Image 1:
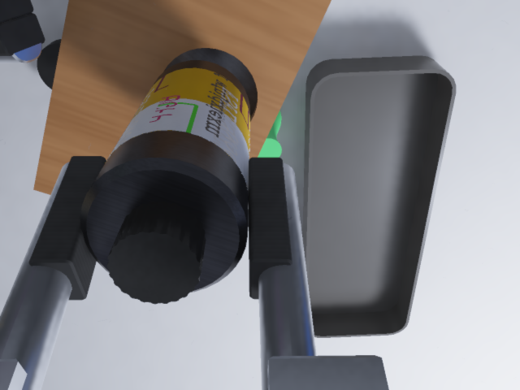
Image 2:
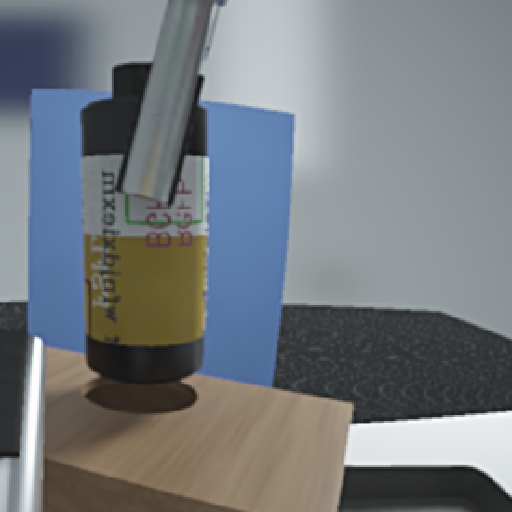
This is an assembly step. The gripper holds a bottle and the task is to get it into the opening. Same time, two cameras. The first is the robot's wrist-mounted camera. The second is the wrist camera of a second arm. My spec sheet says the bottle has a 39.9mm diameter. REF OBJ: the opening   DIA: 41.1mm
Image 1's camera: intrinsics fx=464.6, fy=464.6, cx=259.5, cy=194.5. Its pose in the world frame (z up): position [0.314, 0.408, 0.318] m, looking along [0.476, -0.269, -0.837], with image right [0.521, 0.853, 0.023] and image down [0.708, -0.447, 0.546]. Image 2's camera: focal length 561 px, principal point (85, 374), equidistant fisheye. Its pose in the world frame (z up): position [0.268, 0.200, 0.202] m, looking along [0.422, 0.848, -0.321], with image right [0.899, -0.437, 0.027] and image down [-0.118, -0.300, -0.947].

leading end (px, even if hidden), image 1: (199, 109)
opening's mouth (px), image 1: (208, 97)
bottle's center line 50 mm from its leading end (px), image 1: (183, 166)
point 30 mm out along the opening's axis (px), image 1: (202, 128)
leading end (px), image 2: (144, 366)
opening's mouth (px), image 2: (140, 391)
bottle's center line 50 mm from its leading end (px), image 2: (145, 217)
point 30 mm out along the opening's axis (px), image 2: (145, 307)
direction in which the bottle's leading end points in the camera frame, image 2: [0.02, 0.94, 0.33]
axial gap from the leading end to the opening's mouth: 10.3 mm
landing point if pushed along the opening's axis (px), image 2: (142, 394)
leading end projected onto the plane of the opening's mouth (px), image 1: (202, 99)
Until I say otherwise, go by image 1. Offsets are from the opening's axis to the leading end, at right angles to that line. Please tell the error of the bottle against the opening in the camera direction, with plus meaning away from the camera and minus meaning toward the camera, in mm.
+1.4 mm
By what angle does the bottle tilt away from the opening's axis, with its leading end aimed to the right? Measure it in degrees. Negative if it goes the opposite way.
1
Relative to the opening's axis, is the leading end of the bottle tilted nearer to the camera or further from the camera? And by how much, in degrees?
further, 2°
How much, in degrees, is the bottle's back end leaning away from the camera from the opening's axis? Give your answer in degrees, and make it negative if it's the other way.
-2
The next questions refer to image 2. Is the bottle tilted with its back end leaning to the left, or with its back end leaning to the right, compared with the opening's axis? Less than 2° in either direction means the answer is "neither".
left
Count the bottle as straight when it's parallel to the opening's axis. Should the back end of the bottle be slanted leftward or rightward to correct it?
It should be slanted rightward.
